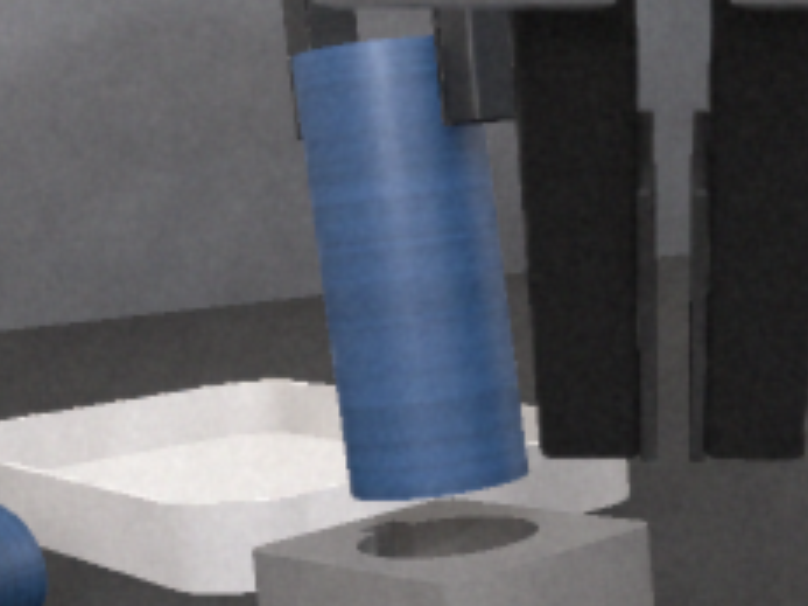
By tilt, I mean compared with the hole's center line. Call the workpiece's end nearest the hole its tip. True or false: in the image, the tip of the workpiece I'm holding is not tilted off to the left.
True
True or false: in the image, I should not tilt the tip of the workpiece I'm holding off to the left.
False
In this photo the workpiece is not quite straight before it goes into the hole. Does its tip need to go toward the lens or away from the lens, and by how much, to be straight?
Away from the lens, 2°
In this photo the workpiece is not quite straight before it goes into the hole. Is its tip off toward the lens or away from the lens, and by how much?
Toward the lens, 2°
